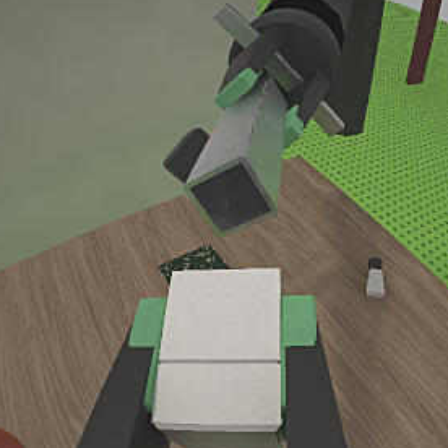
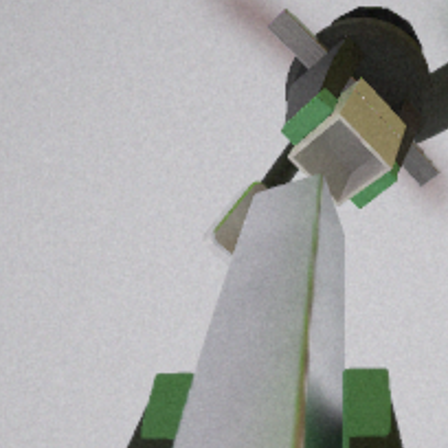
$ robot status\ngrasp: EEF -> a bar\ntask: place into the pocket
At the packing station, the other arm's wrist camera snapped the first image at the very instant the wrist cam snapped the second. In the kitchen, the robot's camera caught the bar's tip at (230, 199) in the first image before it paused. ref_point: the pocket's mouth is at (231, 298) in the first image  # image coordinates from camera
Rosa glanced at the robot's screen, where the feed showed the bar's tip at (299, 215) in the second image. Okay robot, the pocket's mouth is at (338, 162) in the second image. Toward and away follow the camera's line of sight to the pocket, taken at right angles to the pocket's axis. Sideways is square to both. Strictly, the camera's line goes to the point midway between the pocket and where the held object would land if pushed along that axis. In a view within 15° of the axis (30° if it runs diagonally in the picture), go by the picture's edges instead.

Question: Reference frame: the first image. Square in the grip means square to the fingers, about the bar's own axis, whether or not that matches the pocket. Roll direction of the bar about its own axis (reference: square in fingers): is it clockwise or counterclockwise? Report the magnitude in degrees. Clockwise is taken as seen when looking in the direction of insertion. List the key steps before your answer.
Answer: Across its tip, its midline runs from (211, 170) to (248, 226)
Square in the fingers, that would run from (204, 175) to (255, 222)
So it's rolled about 15° counterclockwise
Answer: 15 degrees counterclockwise

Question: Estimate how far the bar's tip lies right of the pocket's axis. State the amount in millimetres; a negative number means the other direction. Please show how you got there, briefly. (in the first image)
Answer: Tip at (230, 199), pocket at (231, 298)
Gap along the axis ≈ 29.5 mm
Pushed straight in, it lands at (222, 289)
Its miss has a component of 10.4 px left
Scale that way ≈ 4.24 px/mm
Offset = 10.4 / 4.24 = 2.5 mm
Answer: -2.5

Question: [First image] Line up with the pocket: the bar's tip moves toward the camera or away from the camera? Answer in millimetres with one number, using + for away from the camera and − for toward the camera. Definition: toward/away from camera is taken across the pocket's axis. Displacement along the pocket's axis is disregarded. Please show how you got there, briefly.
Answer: The first image: tip at (230, 199), pocket at (231, 298)
The second image: tip at (299, 215), pocket at (338, 162)
Let g be the gap along the axis, d the offset away from the first image's camera, and s the offset to the right in the first image
s ≈ -2.5 mm
In the first image it looks 27.0 mm out along the axis: 0.85 g - 0.52 d - 0.01 s = 27.0
In the second image it looks 17.7 mm out along the axis: 0.51 g - 0.84 d + 0.19 s = 17.7
Solving: g = 29.4 mm, d = -3.8 mm
Answer: 3.8

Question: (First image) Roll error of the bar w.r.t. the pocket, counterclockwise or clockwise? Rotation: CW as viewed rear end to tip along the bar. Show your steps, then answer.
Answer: Across its tip, its midline runs from (211, 170) to (248, 226)
Matched to the pocket, that would run from (227, 166) to (233, 229)
So it's rolled about 26° clockwise
Answer: Clockwise

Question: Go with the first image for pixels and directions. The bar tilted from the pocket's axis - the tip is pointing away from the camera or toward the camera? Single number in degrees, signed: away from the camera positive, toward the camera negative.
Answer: -15

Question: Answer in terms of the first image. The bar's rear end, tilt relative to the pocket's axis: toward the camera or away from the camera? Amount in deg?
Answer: 15 degrees away

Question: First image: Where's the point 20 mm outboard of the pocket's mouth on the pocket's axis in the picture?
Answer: (236, 234)

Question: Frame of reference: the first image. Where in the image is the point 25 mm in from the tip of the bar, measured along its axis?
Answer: (241, 162)

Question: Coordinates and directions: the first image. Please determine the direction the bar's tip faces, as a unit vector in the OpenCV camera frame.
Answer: [-0.02, 0.64, -0.77]

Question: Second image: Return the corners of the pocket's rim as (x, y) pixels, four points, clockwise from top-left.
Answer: (292, 157), (339, 118), (386, 168), (338, 202)

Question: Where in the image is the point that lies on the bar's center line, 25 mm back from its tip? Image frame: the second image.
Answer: (292, 260)

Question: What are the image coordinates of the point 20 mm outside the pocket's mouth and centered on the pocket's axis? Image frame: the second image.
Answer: (322, 194)

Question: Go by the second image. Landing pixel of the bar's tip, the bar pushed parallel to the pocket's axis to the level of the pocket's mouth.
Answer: (326, 165)

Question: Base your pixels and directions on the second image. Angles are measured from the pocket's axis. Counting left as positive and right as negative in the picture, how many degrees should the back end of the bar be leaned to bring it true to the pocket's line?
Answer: 8°

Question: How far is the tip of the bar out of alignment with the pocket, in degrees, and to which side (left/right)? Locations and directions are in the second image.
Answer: 8 degrees, left

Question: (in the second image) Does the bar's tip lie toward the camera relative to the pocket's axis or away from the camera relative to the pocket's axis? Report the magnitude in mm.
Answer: 3.0 mm away

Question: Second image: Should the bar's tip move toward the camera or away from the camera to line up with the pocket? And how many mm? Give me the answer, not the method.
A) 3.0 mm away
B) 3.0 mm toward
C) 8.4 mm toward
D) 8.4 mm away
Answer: B

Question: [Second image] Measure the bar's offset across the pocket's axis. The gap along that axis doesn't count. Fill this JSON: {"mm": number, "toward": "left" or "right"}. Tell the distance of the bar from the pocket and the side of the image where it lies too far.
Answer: {"mm": 3.1, "toward": "left"}

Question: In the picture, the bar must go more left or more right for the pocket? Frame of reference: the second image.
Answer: More right
